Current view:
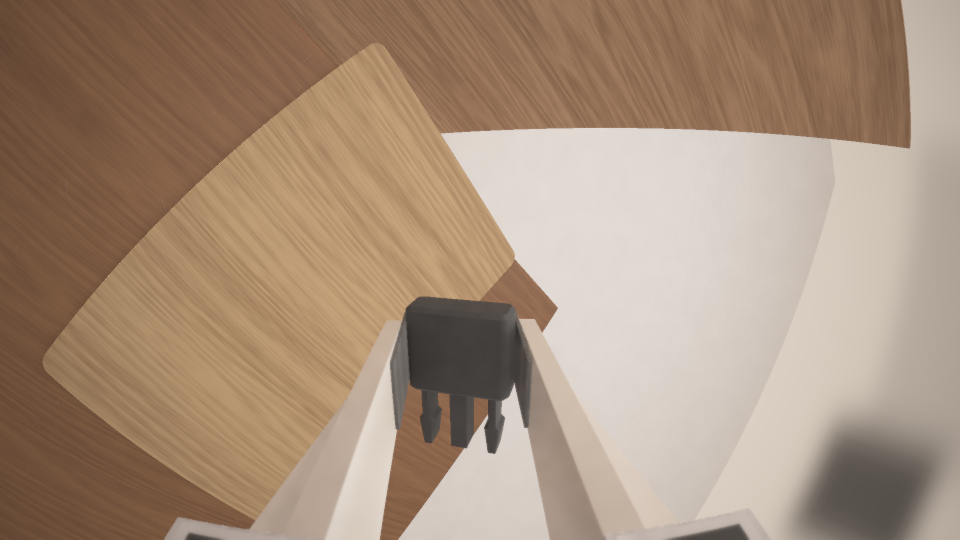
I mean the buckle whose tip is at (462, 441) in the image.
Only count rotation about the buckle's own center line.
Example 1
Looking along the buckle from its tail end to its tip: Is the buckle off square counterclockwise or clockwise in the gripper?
Clockwise
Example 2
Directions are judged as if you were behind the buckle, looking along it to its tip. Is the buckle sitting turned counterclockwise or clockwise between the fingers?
Clockwise
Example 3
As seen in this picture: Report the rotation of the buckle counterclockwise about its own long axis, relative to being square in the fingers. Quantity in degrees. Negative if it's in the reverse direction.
-17.0
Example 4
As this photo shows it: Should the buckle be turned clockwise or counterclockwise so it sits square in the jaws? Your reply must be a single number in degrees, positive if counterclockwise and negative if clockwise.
17.0
